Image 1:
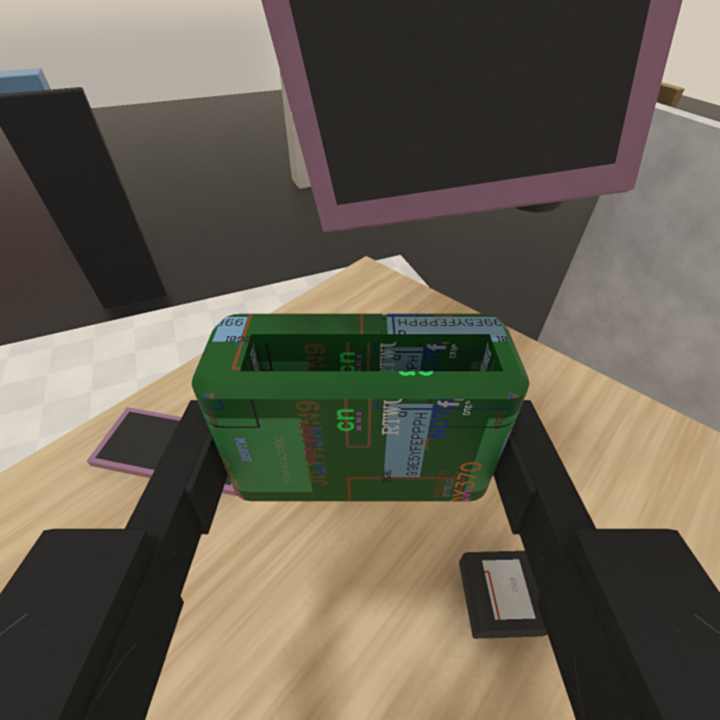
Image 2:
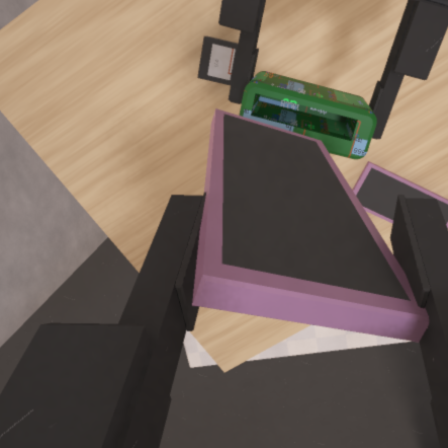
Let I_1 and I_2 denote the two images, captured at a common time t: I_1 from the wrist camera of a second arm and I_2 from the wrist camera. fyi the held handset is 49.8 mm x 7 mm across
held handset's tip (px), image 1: [465, 206]
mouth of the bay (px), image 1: [370, 351]
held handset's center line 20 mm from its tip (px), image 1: [462, 68]
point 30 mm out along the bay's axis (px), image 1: [374, 219]
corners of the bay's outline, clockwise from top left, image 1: [251, 334], [489, 334], [503, 371], [239, 371]
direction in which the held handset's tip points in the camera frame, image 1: [0.19, 0.72, 0.67]
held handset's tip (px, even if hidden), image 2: [267, 131]
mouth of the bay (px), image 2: [304, 117]
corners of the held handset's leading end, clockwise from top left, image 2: [216, 109], [318, 141], [314, 151], [213, 121]
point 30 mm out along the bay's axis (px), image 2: [303, 133]
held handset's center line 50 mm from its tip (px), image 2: [281, 177]
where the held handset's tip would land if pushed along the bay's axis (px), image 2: [273, 115]
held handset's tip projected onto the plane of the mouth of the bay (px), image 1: [441, 342]
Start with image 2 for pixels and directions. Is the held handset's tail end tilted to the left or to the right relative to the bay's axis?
right
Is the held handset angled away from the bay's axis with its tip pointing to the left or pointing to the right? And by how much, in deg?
left, 11°
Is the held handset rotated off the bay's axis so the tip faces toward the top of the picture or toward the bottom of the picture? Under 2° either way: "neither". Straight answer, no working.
up
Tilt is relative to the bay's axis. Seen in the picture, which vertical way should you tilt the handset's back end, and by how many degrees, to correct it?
Up, 3°
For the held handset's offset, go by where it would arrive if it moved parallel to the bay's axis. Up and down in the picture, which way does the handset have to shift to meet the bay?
Down
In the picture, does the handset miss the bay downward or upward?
It misses upward in the picture.
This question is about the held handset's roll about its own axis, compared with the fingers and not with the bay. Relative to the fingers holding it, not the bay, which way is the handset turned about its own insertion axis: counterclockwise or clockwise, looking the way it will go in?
Clockwise
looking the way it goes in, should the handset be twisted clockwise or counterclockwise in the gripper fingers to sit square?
counterclockwise
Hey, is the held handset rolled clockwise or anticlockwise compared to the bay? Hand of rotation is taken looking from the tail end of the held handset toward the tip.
clockwise
